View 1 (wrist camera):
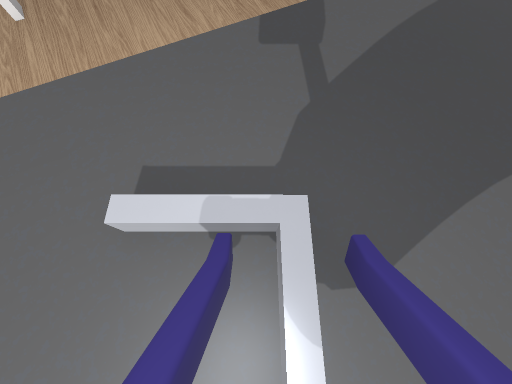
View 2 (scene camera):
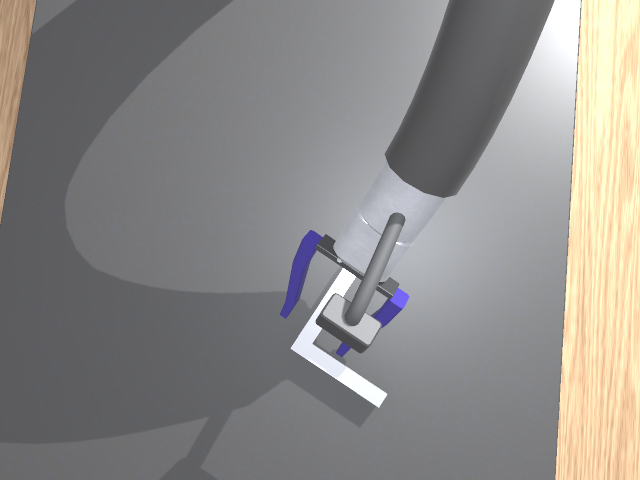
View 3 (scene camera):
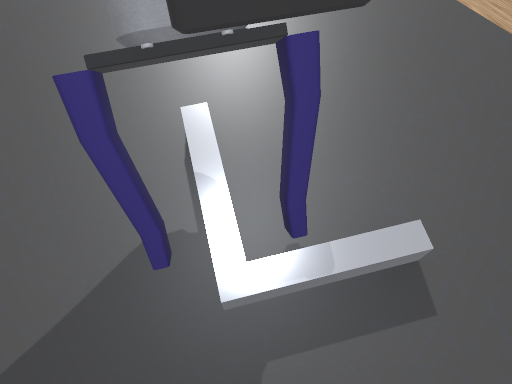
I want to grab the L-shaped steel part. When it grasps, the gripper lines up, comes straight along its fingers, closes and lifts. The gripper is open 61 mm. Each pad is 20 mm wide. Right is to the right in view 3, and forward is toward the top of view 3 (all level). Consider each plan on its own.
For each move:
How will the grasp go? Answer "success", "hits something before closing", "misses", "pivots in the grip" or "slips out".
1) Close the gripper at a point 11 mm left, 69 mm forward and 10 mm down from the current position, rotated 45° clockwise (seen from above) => hits something before closing
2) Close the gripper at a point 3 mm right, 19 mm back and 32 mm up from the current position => misses
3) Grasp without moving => success
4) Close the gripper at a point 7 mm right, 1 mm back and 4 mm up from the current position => success
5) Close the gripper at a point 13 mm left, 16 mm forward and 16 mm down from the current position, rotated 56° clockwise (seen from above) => hits something before closing
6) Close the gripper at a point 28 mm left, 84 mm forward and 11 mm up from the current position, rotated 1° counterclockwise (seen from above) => misses
